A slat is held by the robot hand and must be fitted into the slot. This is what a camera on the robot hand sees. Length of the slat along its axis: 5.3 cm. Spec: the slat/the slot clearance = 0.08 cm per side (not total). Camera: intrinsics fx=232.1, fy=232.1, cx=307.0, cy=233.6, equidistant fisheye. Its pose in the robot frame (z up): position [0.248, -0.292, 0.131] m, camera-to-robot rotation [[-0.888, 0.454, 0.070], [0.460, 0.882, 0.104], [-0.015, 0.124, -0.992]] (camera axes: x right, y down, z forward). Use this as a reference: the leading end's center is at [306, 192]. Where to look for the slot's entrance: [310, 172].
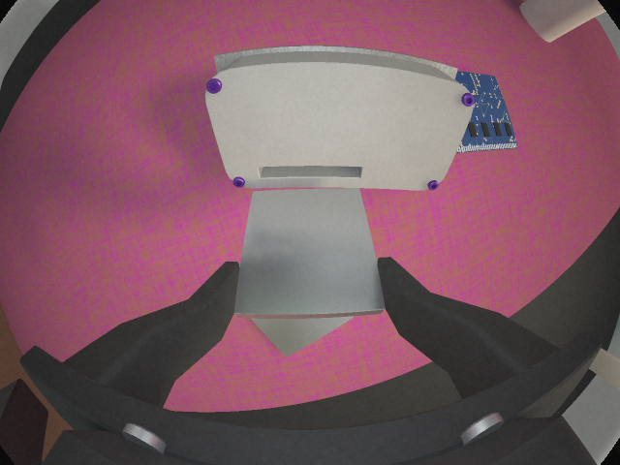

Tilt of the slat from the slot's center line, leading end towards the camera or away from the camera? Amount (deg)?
1° away
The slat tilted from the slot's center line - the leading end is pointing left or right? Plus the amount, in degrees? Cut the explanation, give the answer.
2° left
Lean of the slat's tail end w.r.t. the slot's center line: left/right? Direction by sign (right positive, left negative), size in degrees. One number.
2
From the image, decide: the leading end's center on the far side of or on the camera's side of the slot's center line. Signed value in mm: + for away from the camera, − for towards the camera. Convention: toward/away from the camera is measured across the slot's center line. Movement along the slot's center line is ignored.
2.3
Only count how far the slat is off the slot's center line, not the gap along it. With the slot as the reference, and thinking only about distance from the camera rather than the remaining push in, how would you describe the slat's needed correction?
Closer to the camera
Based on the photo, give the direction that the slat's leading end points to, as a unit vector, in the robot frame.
[-0.30, -0.66, -0.69]
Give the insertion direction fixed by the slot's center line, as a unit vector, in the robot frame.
[-0.34, -0.65, -0.68]
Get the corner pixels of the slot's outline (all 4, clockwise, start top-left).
[258, 167], [362, 167], [360, 178], [260, 178]
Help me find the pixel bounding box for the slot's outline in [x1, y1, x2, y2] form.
[258, 167, 362, 178]
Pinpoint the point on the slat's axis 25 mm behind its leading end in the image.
[307, 240]
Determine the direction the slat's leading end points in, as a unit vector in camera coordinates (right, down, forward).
[-0.02, -0.80, 0.60]
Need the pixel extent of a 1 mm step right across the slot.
2.2
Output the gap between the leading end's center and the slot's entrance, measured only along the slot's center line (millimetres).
11.2
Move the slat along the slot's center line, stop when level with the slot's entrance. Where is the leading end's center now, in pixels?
[306, 175]
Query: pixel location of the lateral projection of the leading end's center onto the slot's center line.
[310, 188]
